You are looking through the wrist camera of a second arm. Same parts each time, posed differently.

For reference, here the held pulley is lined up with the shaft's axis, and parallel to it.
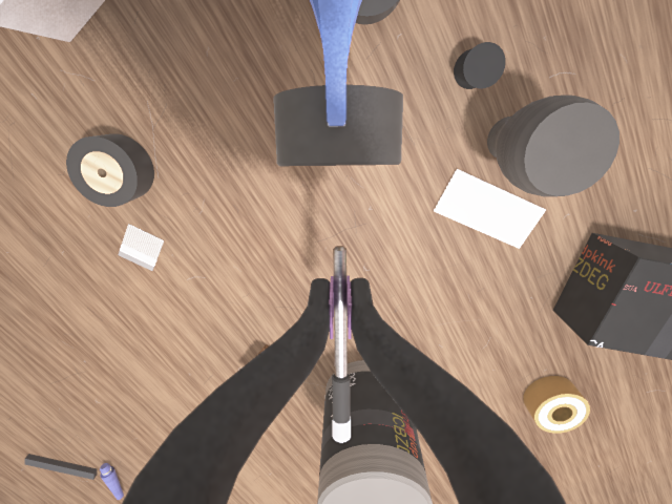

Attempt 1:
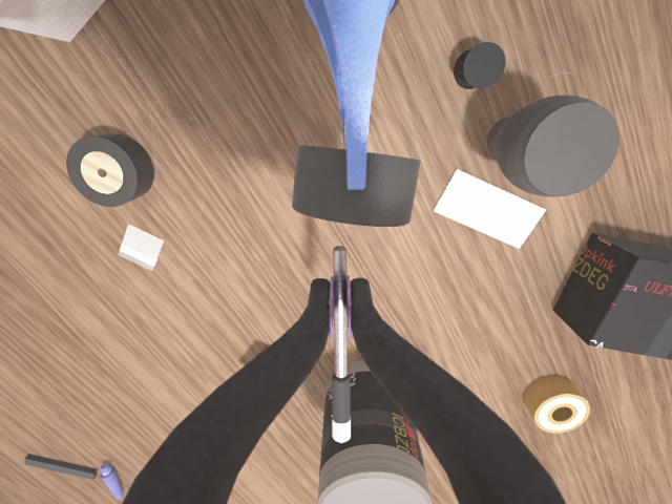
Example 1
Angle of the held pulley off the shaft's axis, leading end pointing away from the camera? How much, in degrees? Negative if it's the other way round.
0
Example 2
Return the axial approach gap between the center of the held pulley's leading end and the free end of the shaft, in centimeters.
1.1 cm

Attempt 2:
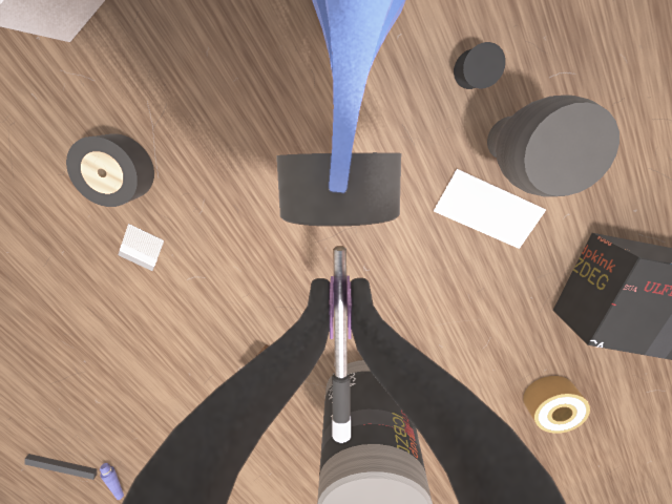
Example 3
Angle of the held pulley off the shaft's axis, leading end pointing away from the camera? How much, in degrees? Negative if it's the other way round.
0
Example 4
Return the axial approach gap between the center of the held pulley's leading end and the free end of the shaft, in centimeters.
1.0 cm

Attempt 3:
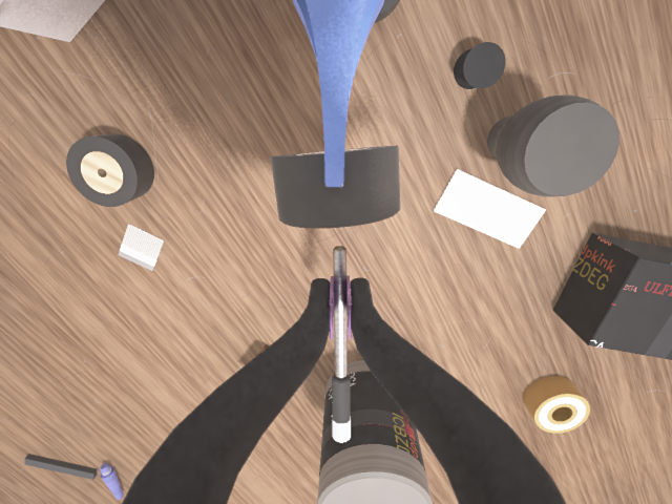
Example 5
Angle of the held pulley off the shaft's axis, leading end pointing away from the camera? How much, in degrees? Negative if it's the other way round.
+3
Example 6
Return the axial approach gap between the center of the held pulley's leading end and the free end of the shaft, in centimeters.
1.1 cm

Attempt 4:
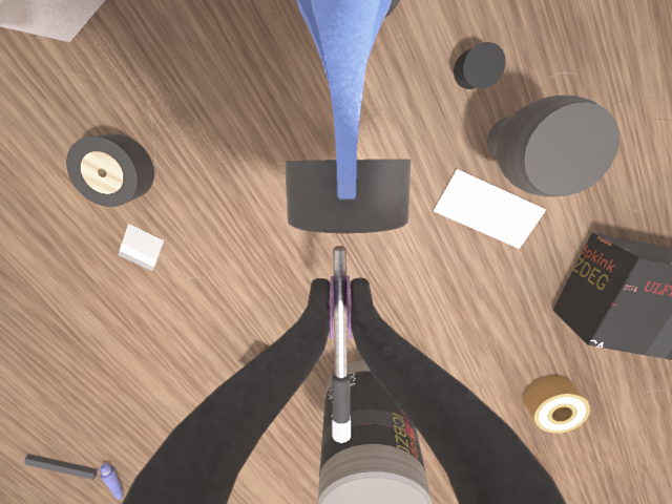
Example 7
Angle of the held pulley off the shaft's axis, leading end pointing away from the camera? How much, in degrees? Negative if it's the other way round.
0
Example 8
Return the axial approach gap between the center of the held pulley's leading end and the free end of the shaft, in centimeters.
0.8 cm
